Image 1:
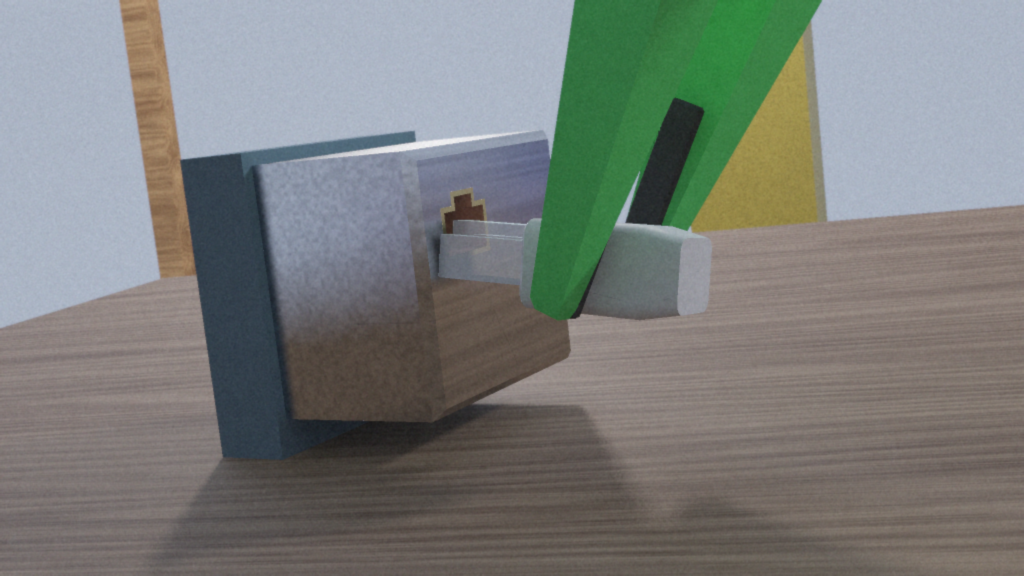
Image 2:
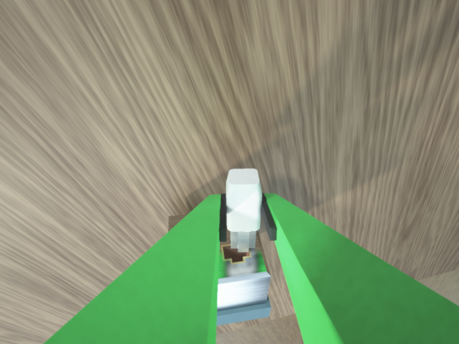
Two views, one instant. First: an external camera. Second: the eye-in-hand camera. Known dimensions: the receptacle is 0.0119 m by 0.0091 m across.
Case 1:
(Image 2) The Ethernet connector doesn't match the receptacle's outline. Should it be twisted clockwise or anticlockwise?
anticlockwise
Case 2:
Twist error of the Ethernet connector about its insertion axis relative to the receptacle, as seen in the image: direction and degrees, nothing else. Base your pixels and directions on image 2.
clockwise 8°
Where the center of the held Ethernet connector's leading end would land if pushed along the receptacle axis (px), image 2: (242, 243)
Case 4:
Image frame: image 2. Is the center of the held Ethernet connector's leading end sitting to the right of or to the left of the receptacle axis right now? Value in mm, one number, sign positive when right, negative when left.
3
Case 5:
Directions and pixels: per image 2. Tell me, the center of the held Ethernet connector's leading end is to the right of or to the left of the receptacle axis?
Right
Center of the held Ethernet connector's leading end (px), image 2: (242, 243)
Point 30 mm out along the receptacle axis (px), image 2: (236, 209)
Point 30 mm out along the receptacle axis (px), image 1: (637, 219)
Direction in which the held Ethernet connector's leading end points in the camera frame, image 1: [-0.87, -0.09, 0.49]
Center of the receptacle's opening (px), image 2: (236, 251)
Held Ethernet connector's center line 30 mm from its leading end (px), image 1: (632, 270)
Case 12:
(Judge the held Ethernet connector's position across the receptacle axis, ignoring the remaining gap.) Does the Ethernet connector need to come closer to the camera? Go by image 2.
Yes.
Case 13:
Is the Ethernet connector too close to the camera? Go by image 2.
No.
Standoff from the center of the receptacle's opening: 1 mm
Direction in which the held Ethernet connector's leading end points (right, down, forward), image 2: [0.02, 0.83, 0.56]
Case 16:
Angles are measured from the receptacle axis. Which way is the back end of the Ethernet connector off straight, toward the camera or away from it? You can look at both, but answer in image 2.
Away from the camera, by 7°.
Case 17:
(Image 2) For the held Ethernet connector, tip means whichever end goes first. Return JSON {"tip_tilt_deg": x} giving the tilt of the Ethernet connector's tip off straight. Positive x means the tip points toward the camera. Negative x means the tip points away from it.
{"tip_tilt_deg": 7}
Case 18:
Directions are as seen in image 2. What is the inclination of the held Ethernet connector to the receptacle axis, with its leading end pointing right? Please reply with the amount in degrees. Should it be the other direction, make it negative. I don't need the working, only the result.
0
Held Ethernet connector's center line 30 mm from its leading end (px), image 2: (243, 195)
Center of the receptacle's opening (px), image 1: (466, 229)
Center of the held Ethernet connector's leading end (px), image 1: (458, 254)
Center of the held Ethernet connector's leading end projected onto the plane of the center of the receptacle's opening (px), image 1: (456, 254)
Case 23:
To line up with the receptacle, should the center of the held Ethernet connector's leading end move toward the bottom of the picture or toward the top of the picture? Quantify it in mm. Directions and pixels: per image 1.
Up, 4 mm
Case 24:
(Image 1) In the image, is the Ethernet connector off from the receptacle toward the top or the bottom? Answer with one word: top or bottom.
bottom
